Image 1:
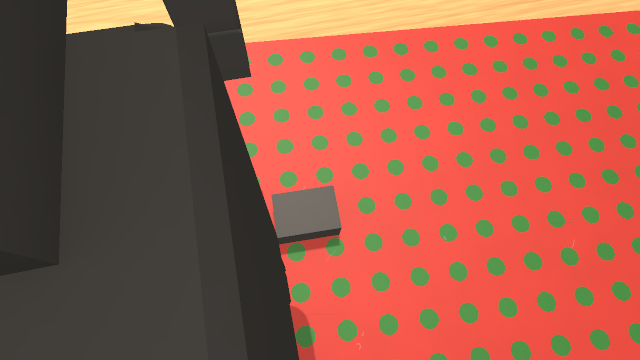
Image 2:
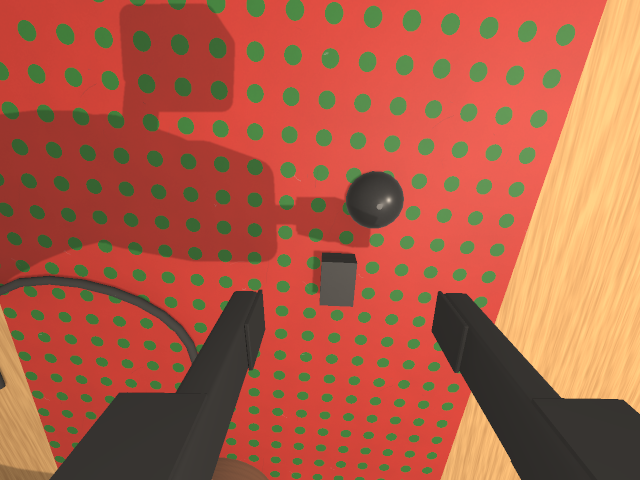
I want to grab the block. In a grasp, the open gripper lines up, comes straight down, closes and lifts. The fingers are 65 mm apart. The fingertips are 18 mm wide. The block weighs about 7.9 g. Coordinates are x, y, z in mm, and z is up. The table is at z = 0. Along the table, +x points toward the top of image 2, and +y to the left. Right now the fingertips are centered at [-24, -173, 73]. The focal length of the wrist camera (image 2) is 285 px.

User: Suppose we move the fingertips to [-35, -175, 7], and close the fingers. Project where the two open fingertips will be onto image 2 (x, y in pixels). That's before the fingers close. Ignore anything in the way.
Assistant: [289, 265] and [396, 266]

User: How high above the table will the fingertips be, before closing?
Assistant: 7 mm

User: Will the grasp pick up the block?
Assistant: Yes

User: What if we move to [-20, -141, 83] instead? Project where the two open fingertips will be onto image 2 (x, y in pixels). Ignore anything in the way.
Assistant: [166, 315] and [354, 317]

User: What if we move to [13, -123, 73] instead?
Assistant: [110, 217] and [300, 218]

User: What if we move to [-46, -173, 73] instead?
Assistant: [267, 356] and [426, 358]

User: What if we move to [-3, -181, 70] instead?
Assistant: [283, 257] and [462, 258]
